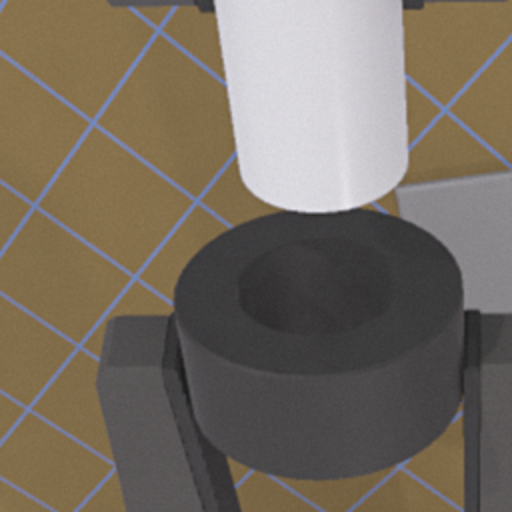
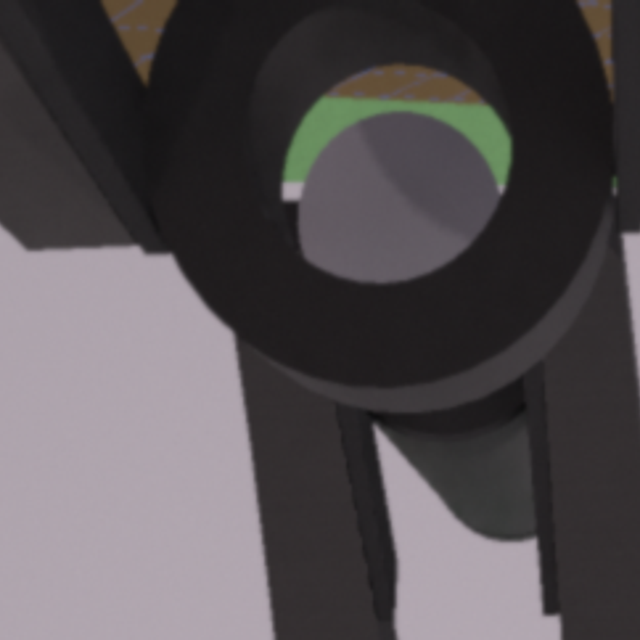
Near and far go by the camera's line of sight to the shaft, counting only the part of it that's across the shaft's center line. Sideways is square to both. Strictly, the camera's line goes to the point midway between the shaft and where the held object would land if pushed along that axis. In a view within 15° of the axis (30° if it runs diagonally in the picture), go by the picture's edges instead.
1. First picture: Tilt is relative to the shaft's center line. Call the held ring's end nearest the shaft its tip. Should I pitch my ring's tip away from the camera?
No.
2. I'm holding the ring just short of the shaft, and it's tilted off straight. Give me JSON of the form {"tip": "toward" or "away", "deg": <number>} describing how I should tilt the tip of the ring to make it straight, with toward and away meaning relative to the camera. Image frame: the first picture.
{"tip": "toward", "deg": 2.2}
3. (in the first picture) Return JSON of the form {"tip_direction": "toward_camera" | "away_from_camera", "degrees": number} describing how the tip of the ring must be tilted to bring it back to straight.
{"tip_direction": "toward_camera", "degrees": 2.2}
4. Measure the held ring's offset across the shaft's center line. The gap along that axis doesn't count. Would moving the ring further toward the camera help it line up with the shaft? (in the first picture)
No
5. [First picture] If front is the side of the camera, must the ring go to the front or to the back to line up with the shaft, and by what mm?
To the back, 1.4 mm.
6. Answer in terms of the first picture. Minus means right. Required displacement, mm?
-1.7 mm
